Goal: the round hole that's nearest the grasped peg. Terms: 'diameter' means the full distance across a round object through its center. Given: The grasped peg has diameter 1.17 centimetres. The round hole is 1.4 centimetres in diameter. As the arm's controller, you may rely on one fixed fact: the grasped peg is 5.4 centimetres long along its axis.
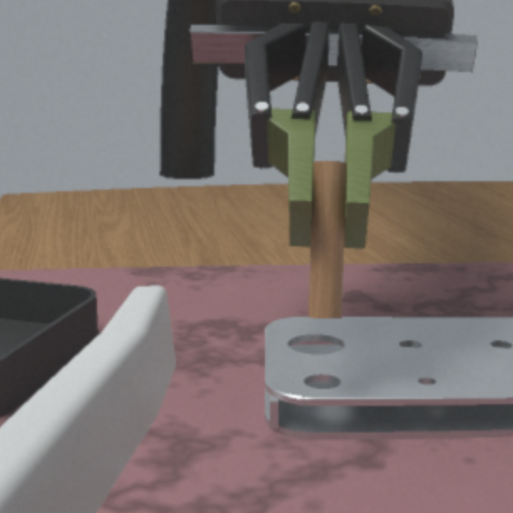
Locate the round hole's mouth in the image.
x=322, y=381
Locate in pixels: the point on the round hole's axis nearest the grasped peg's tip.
x=324, y=310
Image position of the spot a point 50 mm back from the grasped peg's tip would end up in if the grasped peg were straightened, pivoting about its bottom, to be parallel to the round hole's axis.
x=329, y=176
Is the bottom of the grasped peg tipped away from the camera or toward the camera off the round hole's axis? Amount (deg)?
Toward, 16°
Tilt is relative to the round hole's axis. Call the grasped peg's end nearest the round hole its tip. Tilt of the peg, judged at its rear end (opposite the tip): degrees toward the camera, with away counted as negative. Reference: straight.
-16°
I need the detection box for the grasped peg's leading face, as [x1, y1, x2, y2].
[308, 316, 341, 318]
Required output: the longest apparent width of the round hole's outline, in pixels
38 px
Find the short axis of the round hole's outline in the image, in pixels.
15 px
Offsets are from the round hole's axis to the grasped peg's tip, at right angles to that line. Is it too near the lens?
Yes
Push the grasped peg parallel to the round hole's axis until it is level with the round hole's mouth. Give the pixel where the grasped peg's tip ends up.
x=322, y=390
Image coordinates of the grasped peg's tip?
x=325, y=317
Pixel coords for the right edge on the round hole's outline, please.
x=341, y=382
